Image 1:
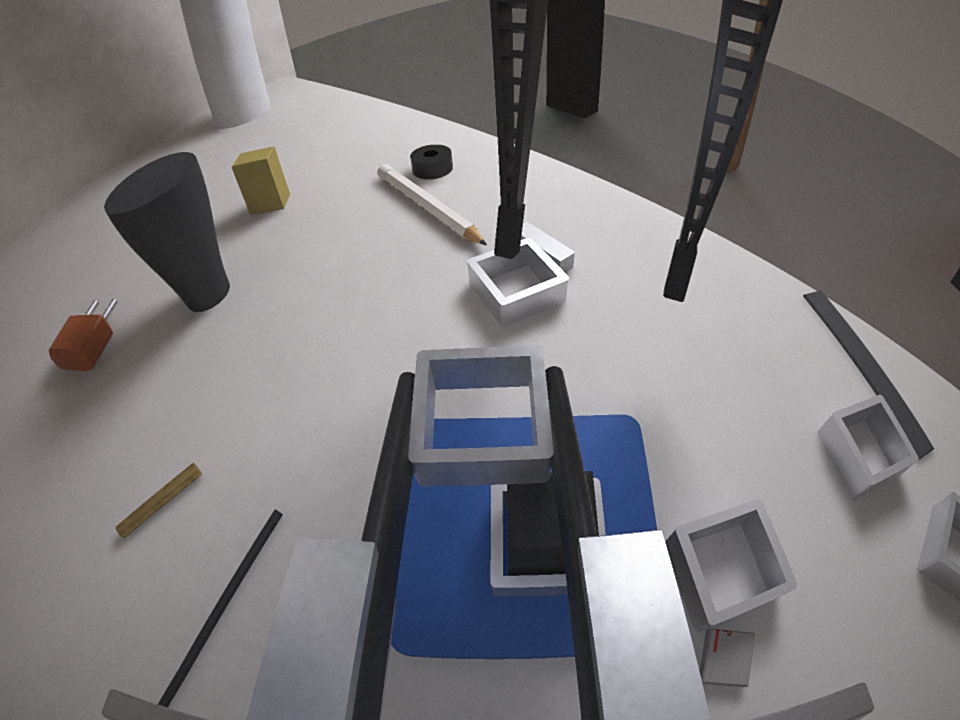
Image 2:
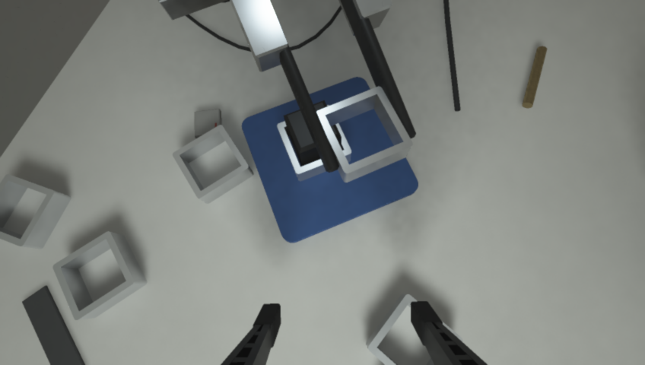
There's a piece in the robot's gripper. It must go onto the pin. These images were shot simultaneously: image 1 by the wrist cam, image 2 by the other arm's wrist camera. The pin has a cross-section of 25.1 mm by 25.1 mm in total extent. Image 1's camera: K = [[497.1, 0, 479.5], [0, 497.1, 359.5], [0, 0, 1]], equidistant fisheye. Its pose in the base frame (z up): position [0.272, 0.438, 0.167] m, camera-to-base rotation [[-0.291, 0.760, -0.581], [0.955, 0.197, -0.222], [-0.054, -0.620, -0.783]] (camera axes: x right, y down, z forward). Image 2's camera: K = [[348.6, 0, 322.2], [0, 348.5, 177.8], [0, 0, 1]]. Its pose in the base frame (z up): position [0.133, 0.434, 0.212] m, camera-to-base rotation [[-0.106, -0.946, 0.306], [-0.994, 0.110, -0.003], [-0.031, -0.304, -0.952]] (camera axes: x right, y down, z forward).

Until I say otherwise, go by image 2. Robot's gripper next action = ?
Shift the piece 26.5 mm to the left and 12.8 mm away from the viewer. Then slide it straight on.
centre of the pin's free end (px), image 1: (552, 510)
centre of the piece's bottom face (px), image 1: (482, 428)
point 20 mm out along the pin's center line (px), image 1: (559, 480)
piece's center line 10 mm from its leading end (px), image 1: (480, 409)
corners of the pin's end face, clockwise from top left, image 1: (513, 476), (587, 474), (593, 544), (515, 547)
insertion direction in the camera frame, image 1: [0.05, 0.62, 0.78]
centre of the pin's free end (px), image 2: (311, 124)
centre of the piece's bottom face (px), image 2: (361, 140)
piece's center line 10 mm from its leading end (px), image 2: (362, 132)
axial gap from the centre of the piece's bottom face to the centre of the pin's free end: 7.6 mm
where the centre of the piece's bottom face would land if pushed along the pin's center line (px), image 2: (360, 146)
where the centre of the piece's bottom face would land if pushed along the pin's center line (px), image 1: (483, 441)
